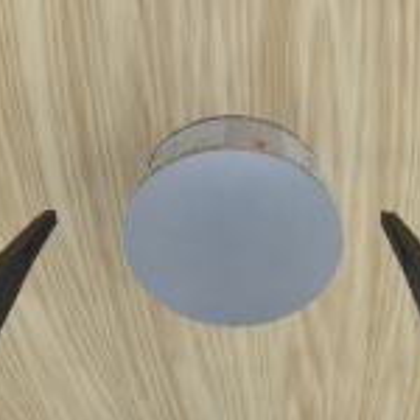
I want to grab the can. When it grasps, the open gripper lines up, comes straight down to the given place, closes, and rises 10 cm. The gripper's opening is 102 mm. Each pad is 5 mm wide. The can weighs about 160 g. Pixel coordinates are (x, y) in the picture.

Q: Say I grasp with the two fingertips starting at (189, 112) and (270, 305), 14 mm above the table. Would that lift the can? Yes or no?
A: Yes
